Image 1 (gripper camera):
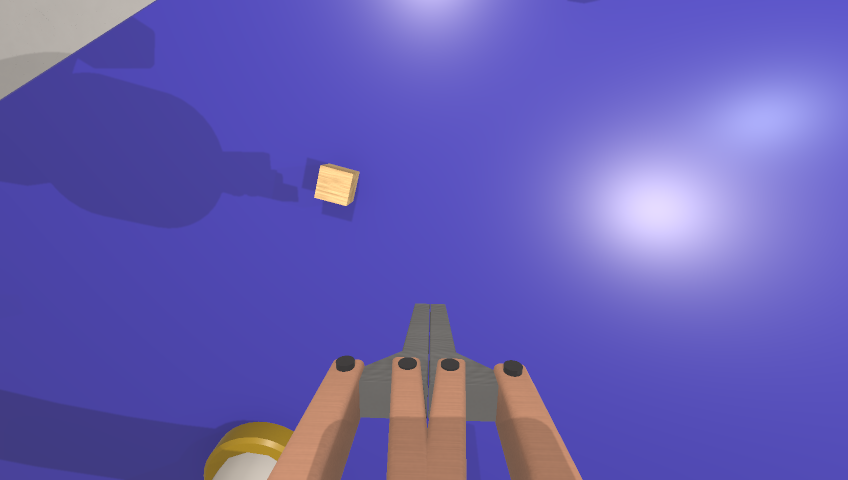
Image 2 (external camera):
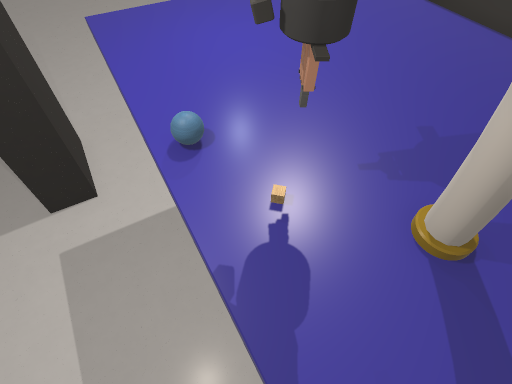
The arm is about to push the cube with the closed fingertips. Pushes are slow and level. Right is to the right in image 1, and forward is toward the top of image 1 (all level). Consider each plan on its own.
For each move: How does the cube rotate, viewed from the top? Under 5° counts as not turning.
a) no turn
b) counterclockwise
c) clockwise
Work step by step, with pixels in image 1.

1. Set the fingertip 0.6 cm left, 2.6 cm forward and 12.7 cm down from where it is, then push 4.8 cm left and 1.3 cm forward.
Center of mass: (337, 184)
Path: (422, 195) to (351, 175)
Looking along the push, its line passes 0.8 cm right of the center of mass.
Pushing on the right turns it counterclockwise.
Answer: b

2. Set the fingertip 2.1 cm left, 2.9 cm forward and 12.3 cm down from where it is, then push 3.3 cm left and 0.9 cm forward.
Center of mass: (337, 184)
Path: (400, 190) to (349, 176)
Looking along the push, its line passes 0.8 cm right of the center of mass.
Pushing on the right turns it counterclockwise.
Answer: b

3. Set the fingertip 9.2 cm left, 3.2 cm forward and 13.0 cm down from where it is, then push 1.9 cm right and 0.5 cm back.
Center of mass: (337, 184)
Path: (296, 184) to (324, 192)
Looking along the push, its line passes 0.8 cm right of the center of mass.
Pushing on the right turns it counterclockwise.
Answer: b
